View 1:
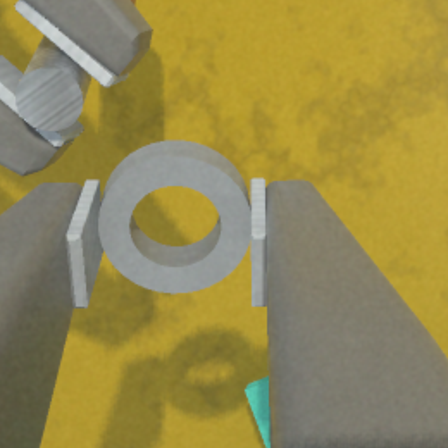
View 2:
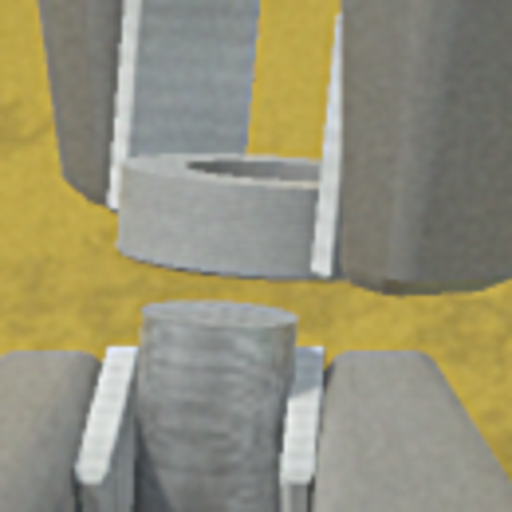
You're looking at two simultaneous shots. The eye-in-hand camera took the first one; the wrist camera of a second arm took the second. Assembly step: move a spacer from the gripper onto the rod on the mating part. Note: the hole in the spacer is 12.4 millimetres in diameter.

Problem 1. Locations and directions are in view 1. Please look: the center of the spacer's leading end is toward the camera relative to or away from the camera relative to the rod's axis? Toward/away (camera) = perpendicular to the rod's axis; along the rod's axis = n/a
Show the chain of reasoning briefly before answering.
View 1: leading end at (176, 207), rod at (49, 99)
View 2: leading end at (270, 259), rod at (220, 313)
Let g be the gap along the axis, d the offset away from view 1's camera, and s the offset to the right in view 1
s ≈ 19.8 mm
In view 1 it looks 7.2 mm out along the axis: 0.37 g + 0.91 d - 0.19 s = 7.2
In view 2 it looks 3.9 mm out along the axis: 0.99 g + 0.06 d + 0.15 s = 3.9
Solving: g = 0.2 mm, d = 12.0 mm
=> away
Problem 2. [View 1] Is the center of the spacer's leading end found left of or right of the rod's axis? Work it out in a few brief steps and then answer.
Leading end at (176, 207), rod at (49, 99)
Gap along the axis ≈ 0.2 mm
Pushed straight on, it lands at (176, 207)
Its miss has a component of 145.5 px right
Scale that way ≈ 7.35 px/mm
Offset = 145.5 / 7.35 = 19.8 mm
=> right
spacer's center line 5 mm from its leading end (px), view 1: (175, 223)
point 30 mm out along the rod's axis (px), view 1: (9, 196)
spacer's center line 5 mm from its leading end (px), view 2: (275, 185)
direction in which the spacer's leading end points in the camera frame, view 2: [-0.06, 0.98, 0.18]
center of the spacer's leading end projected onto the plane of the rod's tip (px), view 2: (270, 261)
